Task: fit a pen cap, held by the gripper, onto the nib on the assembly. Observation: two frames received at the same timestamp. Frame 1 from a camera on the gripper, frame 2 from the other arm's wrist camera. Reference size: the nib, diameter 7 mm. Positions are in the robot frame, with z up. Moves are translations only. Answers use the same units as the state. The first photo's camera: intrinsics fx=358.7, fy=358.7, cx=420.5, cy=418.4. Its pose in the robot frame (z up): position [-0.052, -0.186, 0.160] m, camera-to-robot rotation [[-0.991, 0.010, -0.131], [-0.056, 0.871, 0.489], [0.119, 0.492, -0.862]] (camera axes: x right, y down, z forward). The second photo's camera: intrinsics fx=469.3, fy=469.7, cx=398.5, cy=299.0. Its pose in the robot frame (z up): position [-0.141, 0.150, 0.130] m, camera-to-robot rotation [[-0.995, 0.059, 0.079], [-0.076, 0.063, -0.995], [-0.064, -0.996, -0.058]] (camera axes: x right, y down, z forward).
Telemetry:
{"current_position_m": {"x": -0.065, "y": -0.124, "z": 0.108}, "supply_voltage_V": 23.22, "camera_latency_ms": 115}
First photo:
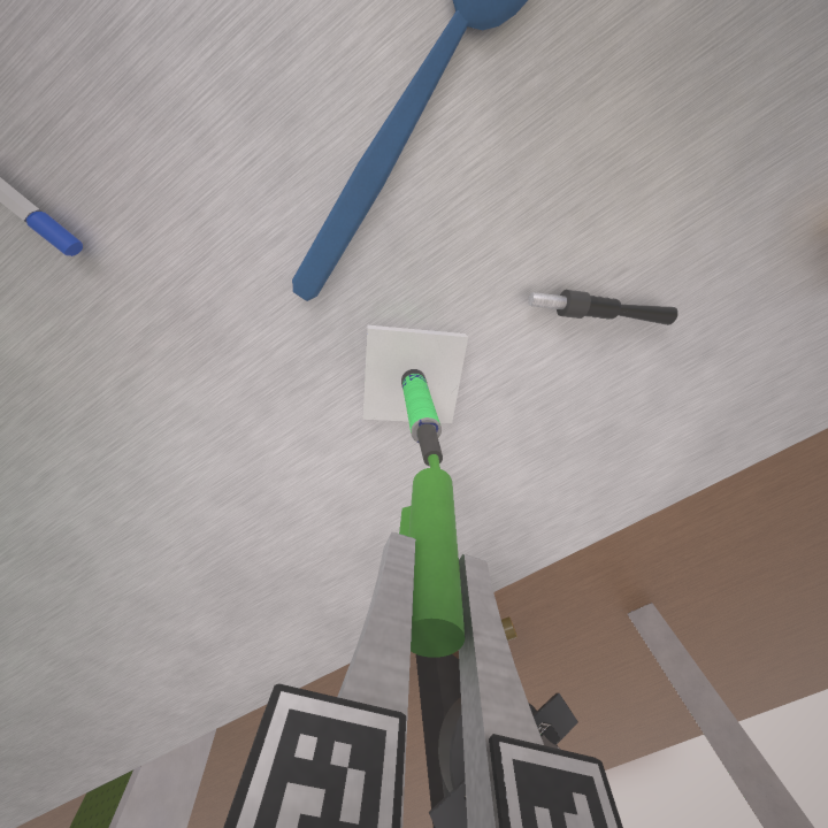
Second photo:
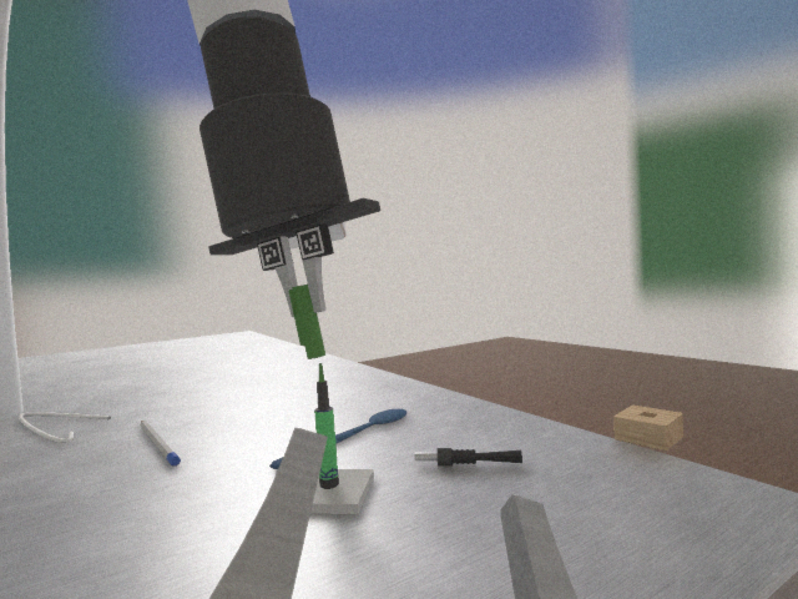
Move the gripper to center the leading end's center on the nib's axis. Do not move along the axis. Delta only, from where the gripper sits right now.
{"x": -0.002, "y": 0.002, "z": 0.000}

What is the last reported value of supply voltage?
23.22 V

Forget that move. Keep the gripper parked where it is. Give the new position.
{"x": -0.065, "y": -0.124, "z": 0.108}
